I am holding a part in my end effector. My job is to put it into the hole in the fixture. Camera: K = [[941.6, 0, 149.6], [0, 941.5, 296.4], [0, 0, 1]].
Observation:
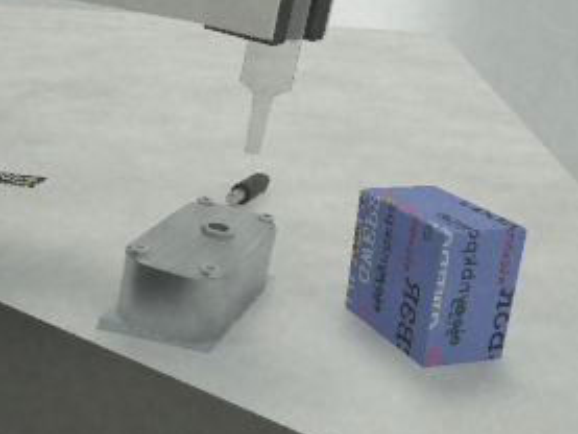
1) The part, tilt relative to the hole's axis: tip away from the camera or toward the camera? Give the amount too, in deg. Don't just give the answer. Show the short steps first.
If it were straight, the part would be seen about 75° from end-on
It's seen about 75° from end-on
Its rear end leans 75 - 75 = 0°
=> 0 degrees

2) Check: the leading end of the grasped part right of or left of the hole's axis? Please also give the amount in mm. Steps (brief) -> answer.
Tip at (251, 152), hole at (218, 226)
Gap along the axis ≈ 26.1 mm
Pushed straight in, it lands at (235, 233)
Its miss has a component of 17.9 px right
Scale that way ≈ 3.23 px/mm
Offset = 17.9 / 3.23 = 5.5 mm
=> Right, 5.5 mm

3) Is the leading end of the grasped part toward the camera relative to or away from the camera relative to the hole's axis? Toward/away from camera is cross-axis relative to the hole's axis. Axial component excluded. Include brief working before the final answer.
Tip at (251, 152), hole at (218, 226)
Gap along the axis ≈ 26.1 mm
Pushed straight in, it lands at (235, 233)
Its miss has a component of 3.2 px toward the camera
Scale that way ≈ 1.08 px/mm
Offset = 3.2 / 1.08 = 3.0 mm
=> Toward
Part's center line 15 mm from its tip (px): (261, 102)
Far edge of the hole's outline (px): (219, 223)
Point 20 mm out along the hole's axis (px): (230, 165)
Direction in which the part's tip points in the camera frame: [-0.15, 0.90, 0.41]
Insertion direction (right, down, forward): [-0.15, 0.90, 0.41]
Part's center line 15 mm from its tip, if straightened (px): (261, 102)
